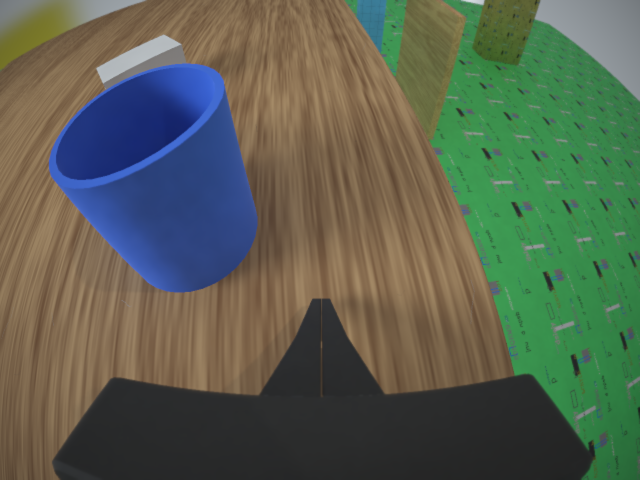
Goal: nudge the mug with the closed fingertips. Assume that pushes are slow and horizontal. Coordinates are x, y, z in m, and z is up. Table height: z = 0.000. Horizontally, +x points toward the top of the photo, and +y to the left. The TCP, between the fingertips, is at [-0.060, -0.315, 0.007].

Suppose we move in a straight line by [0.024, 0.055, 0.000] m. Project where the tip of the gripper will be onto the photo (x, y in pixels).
[206, 253]

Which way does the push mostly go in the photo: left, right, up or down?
left

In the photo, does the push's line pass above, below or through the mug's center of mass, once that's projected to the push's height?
Below it

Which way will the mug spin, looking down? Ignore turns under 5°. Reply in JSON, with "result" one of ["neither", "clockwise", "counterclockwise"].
{"result": "clockwise"}
